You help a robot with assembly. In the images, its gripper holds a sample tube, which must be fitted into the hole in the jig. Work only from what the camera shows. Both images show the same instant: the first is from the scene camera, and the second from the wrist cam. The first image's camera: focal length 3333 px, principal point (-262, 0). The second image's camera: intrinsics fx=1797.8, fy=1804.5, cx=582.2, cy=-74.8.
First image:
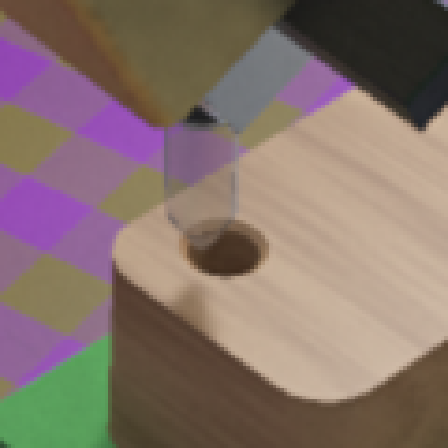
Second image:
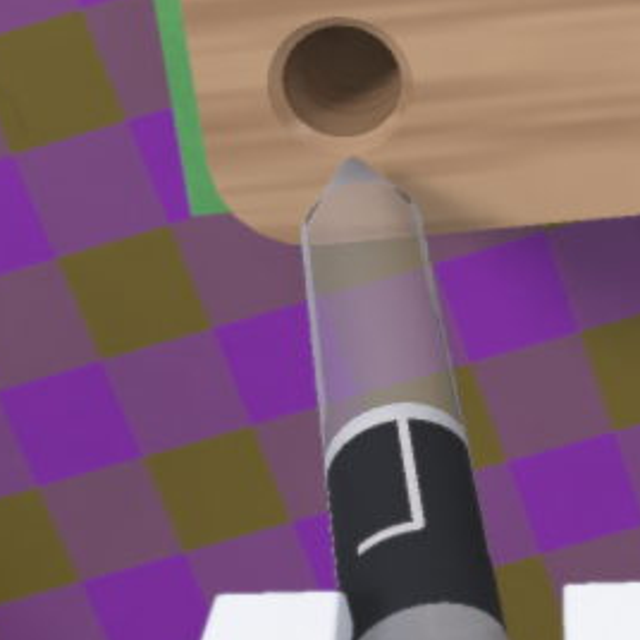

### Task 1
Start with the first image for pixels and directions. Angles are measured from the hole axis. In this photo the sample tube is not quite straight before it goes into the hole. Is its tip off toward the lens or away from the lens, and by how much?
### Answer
Away from the lens, 16°
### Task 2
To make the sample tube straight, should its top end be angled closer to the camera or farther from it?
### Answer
It should be angled farther from the camera.
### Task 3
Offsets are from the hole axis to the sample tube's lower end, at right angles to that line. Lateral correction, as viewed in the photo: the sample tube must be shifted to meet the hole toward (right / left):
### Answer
Right
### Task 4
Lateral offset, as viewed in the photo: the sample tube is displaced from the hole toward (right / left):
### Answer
Left
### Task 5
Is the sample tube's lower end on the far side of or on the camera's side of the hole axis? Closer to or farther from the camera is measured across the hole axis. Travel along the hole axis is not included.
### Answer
Camera's side
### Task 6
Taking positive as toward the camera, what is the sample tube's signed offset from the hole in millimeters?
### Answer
+4 mm
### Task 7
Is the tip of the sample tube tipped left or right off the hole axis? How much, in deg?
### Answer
1° right
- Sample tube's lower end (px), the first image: (201, 241)
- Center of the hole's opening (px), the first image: (224, 247)
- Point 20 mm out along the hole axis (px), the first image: (231, 131)
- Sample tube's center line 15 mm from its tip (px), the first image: (201, 177)
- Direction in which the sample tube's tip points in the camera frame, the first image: [0.11, 0.60, 0.79]
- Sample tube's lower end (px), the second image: (352, 169)
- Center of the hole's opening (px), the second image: (340, 86)
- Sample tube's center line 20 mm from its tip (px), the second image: (378, 334)
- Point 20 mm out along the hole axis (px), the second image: (307, 190)
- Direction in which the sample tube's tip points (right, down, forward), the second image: [-0.20, -0.46, 0.86]
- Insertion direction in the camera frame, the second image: [-0.01, -0.28, 0.96]
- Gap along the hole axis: 5 mm
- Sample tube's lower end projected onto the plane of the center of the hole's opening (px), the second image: (358, 146)
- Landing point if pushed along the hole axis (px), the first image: (199, 268)
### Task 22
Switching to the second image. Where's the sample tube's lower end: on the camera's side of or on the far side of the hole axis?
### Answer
Far side
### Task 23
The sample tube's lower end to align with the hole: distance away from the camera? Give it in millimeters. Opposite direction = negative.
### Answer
-5
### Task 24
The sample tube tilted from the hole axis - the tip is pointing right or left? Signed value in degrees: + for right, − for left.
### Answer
-14
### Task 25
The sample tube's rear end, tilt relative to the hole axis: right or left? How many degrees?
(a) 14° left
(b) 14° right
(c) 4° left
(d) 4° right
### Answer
b
